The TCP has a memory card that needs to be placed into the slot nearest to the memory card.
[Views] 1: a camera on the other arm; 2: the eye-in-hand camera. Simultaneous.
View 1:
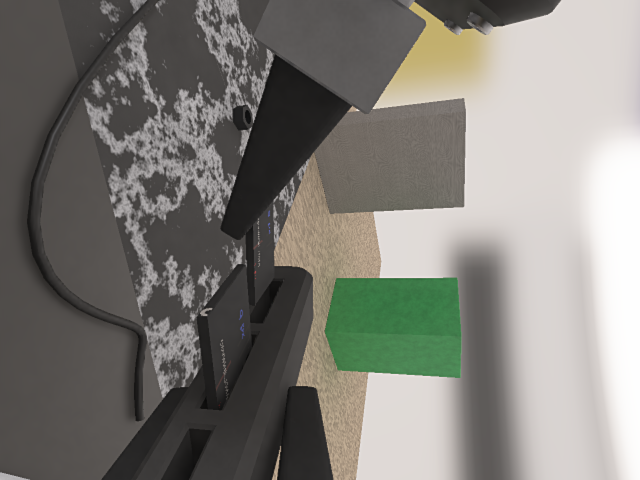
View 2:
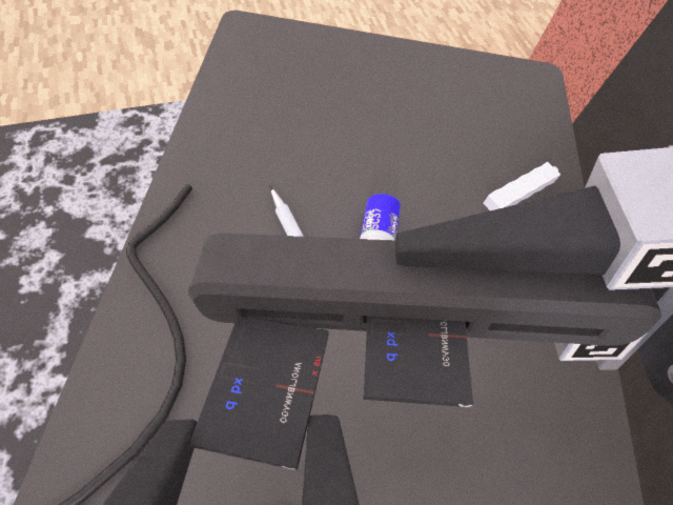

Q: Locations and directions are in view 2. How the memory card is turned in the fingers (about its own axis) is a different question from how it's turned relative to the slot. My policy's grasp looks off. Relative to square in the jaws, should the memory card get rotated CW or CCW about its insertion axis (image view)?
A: CW
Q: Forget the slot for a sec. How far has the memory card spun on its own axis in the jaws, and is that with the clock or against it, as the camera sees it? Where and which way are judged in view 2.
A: 2 degrees against the clock
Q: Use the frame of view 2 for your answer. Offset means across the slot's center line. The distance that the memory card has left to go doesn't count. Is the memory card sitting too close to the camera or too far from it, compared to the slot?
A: Too far
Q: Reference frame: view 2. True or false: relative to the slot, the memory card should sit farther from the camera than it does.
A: False
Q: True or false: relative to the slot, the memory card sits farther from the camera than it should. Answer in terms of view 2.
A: True
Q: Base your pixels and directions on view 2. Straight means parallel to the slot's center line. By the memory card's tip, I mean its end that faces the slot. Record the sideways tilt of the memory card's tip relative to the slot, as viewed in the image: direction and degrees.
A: Right, 7°
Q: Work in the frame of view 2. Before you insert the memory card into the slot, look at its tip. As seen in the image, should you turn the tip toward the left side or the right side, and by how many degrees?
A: The left side, 7 degrees
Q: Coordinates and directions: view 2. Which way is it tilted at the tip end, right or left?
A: right
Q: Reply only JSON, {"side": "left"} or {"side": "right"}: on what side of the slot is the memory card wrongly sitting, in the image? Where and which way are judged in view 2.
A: {"side": "left"}
